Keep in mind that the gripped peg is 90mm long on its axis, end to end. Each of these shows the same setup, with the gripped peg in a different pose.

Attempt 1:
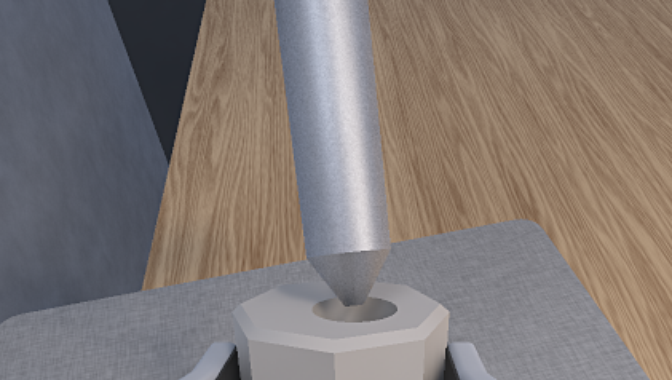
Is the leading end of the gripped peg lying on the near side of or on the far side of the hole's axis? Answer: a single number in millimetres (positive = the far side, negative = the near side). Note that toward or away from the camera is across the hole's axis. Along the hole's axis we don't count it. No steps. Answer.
0

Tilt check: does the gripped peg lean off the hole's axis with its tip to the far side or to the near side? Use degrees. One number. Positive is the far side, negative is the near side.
-14

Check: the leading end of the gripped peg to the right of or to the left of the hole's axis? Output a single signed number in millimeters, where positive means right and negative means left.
0

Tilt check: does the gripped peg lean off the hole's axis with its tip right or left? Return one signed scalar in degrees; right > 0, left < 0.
+6

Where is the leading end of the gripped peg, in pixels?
[354, 305]

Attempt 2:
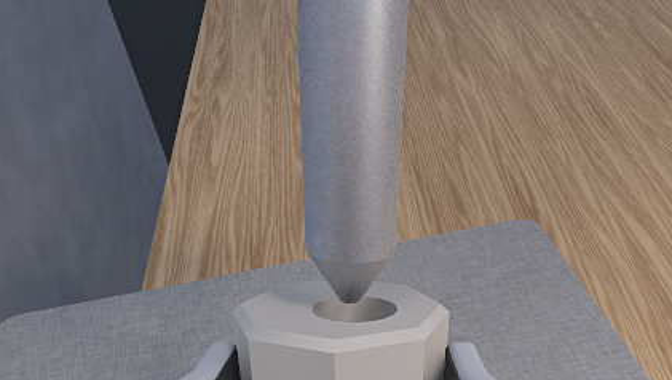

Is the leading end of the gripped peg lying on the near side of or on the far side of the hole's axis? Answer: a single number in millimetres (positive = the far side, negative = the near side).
-2

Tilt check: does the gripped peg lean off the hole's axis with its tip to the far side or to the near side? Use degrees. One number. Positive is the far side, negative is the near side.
+5

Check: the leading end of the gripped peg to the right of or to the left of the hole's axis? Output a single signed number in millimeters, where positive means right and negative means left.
-1

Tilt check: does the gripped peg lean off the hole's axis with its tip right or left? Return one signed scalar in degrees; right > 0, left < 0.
-1

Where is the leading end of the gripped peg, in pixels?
[350, 299]

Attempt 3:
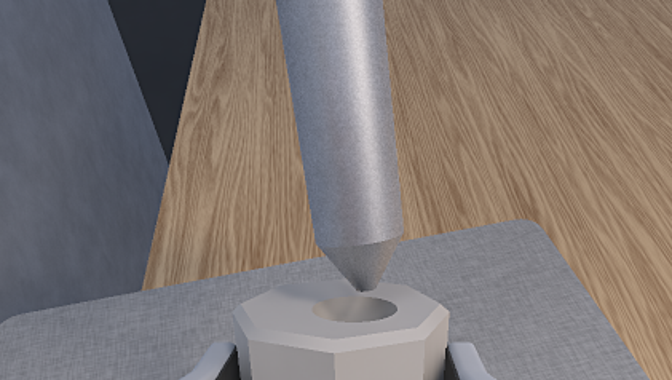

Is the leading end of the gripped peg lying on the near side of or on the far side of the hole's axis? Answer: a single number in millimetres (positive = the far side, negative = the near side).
-1

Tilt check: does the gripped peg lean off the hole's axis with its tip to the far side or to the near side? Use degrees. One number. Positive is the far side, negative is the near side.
0

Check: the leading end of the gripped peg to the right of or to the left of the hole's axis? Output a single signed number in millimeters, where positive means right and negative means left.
+3

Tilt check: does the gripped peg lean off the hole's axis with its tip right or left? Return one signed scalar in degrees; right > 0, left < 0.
+7

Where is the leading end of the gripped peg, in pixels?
[366, 288]

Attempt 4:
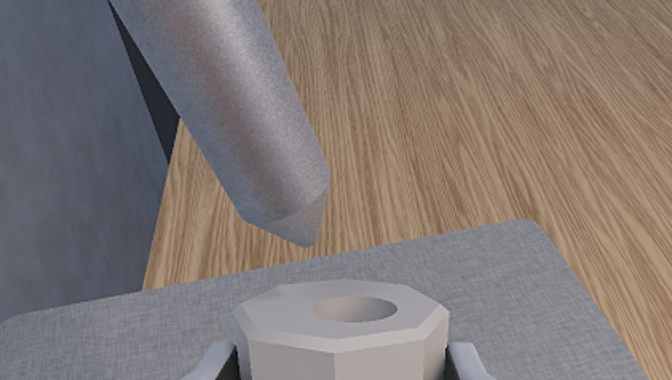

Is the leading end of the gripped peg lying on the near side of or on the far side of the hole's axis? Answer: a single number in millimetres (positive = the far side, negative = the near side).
-5

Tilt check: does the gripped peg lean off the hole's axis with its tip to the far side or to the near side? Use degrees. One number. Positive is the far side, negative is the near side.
+23

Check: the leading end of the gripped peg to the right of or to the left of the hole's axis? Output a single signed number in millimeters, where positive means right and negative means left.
-9

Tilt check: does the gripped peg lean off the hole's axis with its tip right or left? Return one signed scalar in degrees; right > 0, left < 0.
+21

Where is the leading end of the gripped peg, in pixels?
[309, 240]

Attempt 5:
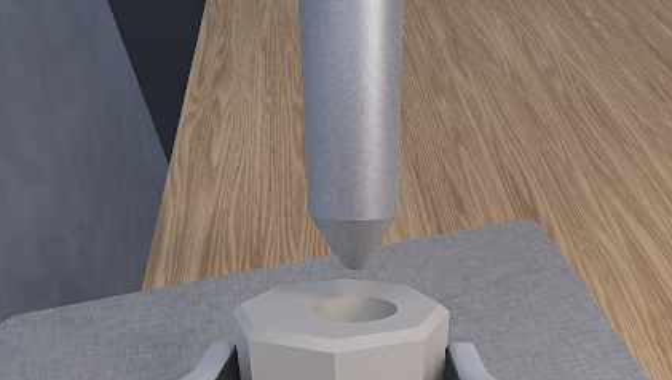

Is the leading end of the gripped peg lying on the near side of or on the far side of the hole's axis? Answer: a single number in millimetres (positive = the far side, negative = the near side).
0

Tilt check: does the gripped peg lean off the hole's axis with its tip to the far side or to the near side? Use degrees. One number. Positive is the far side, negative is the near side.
0

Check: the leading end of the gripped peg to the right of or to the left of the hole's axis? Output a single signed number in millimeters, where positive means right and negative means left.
0

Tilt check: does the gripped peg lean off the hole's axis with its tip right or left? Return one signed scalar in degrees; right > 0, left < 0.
0

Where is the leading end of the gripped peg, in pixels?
[354, 267]

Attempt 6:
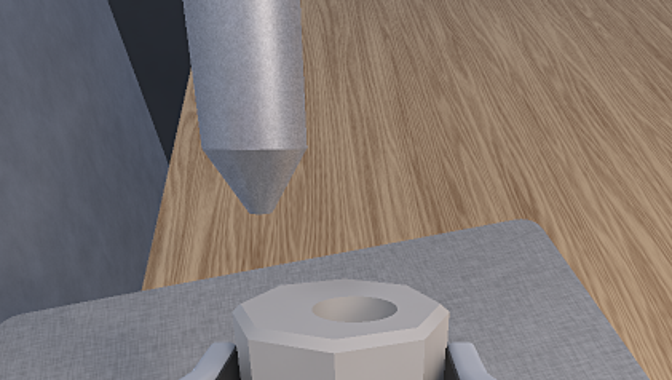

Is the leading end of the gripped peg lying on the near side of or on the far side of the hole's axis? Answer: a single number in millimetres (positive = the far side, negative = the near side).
-7

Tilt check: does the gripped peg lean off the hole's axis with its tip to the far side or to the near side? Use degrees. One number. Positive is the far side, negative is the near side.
0

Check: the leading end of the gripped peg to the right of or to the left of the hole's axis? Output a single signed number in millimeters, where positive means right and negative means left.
-18

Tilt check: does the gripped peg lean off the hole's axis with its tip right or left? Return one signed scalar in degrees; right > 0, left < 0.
0

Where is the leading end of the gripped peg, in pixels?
[260, 212]

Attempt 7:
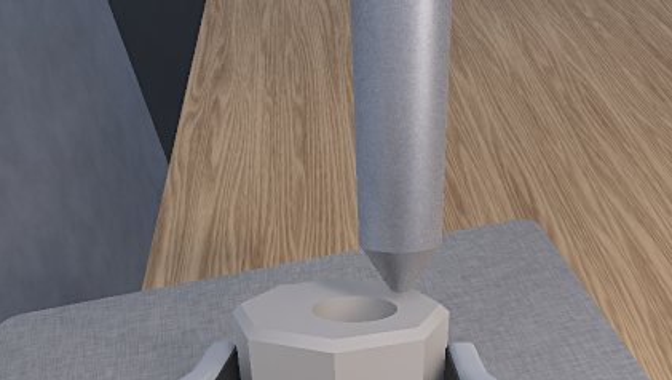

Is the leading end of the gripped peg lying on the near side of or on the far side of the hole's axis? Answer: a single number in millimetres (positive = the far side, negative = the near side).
+8

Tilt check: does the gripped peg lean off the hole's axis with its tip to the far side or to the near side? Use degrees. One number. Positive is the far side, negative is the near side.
+3

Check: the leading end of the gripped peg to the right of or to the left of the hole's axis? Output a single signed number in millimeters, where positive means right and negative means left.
+10

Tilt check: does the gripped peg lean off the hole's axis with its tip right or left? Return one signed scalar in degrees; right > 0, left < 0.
+1

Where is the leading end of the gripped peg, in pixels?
[400, 289]

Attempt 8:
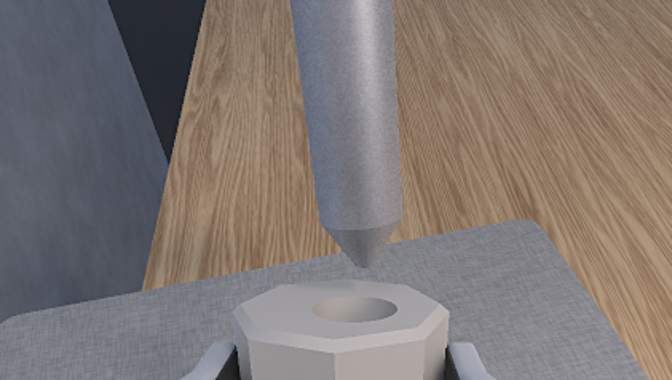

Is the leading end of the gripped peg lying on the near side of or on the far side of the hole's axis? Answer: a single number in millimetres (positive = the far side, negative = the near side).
+10

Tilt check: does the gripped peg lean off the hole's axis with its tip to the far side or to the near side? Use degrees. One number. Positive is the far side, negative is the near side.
+8

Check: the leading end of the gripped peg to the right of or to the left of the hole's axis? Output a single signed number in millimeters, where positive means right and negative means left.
+3

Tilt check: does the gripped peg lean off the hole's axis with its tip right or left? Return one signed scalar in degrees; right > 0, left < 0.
+5

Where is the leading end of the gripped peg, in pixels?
[365, 265]
